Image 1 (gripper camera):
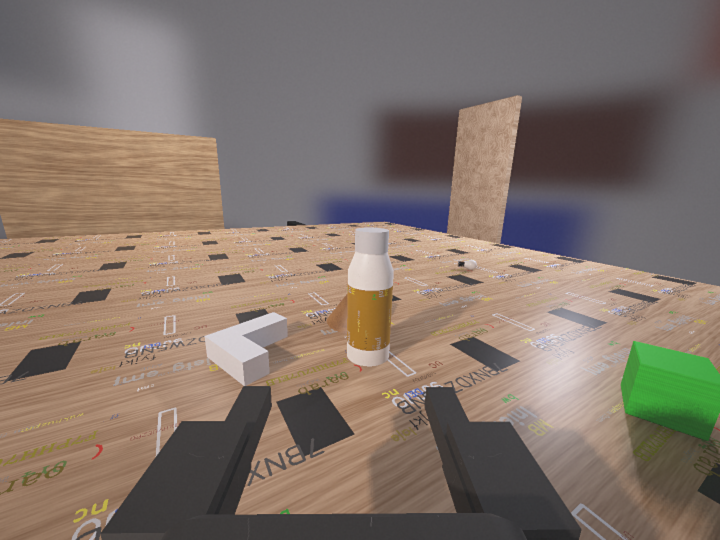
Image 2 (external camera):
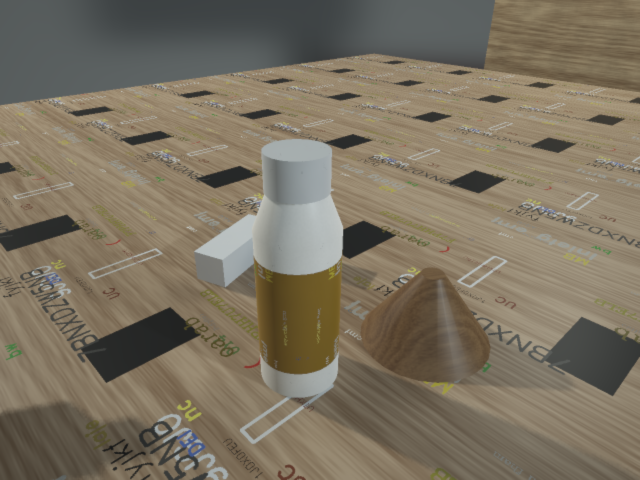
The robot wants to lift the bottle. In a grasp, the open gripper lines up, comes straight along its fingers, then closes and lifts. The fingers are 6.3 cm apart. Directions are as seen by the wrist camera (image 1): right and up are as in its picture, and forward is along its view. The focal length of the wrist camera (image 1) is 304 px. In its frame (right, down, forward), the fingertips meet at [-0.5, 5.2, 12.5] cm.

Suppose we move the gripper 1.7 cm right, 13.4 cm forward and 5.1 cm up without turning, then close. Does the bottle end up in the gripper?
Yes.

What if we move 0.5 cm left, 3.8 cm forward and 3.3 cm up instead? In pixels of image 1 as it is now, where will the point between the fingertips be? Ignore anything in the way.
[341, 304]

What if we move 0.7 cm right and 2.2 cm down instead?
[366, 448]
